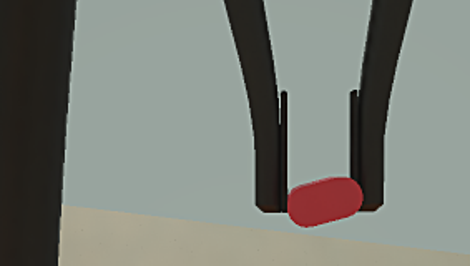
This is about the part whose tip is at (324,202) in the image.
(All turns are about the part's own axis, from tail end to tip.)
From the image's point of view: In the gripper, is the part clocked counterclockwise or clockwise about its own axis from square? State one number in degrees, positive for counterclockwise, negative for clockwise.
+14
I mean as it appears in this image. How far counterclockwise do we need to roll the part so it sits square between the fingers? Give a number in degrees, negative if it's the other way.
-14
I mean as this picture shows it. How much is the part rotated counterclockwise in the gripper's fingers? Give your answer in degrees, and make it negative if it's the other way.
+14
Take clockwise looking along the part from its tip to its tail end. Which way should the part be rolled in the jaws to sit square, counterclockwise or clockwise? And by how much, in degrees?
Clockwise, 14 degrees
